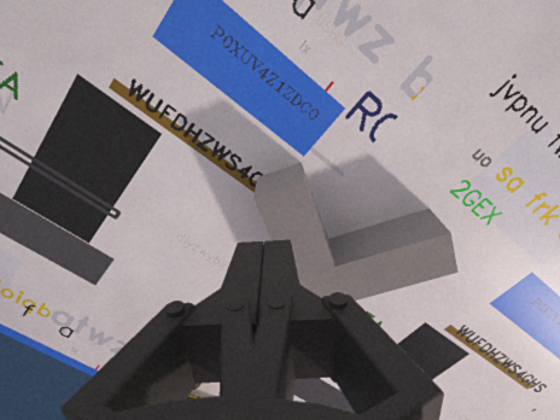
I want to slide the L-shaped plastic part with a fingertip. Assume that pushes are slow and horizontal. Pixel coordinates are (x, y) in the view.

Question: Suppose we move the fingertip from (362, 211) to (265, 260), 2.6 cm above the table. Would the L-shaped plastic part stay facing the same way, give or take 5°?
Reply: No.
